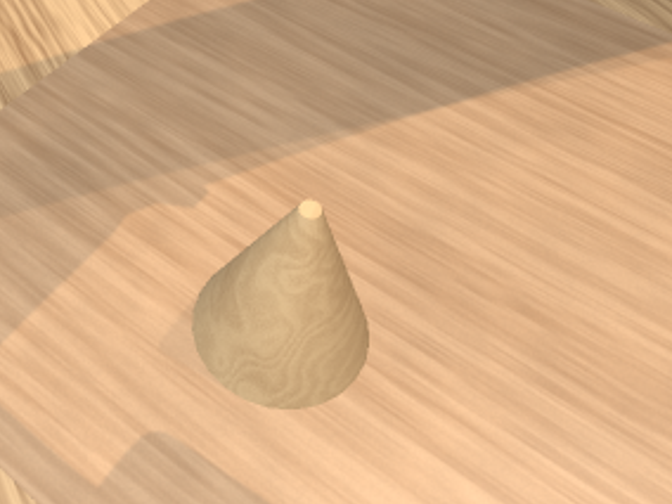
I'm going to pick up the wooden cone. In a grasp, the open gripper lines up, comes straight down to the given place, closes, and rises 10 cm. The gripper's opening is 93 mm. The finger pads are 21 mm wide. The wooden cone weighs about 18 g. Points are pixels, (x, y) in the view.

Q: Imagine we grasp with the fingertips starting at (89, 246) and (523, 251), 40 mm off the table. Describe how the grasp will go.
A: It's held firmly, and lifts cleanly.
